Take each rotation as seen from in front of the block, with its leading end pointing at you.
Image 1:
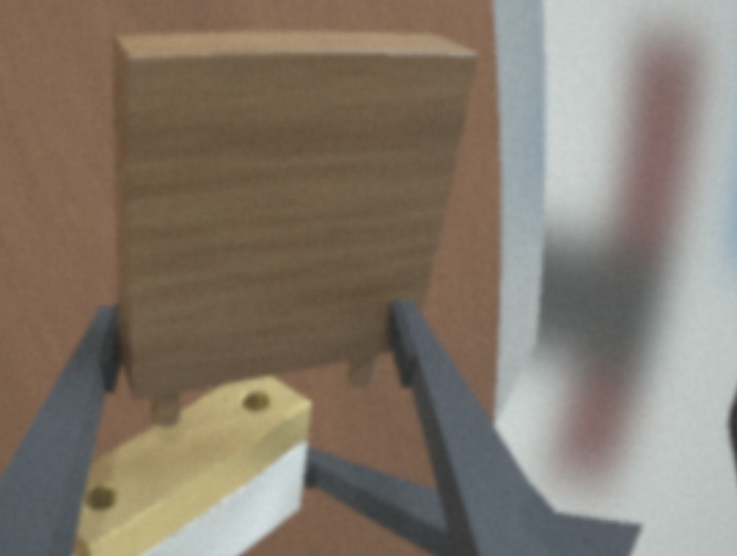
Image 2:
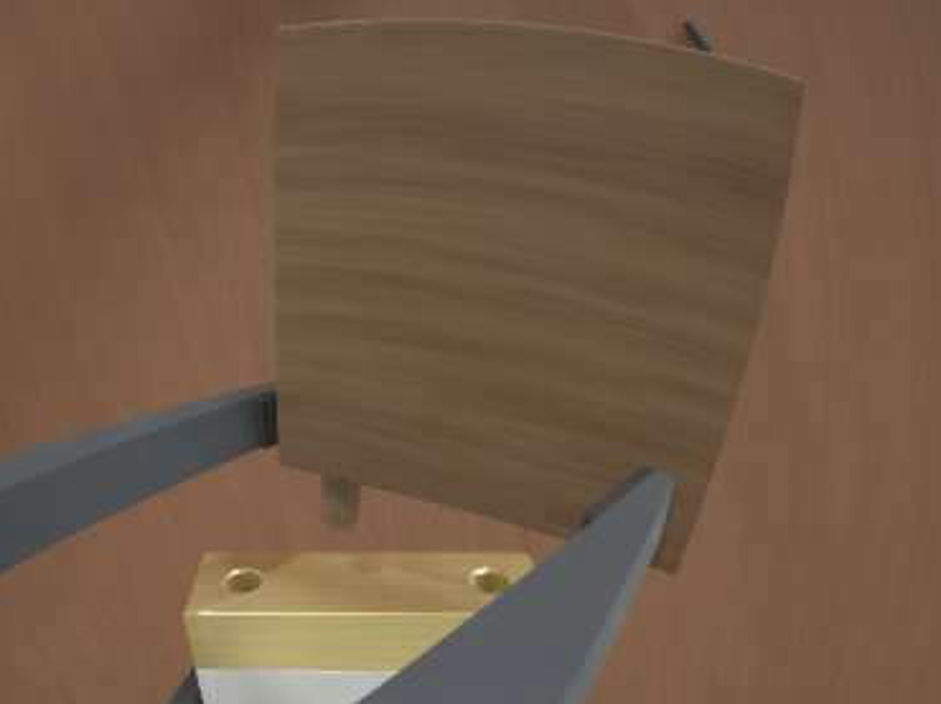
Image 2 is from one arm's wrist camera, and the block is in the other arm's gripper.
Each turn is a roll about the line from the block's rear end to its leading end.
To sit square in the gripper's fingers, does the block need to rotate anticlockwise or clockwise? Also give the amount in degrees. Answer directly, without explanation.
19° anticlockwise
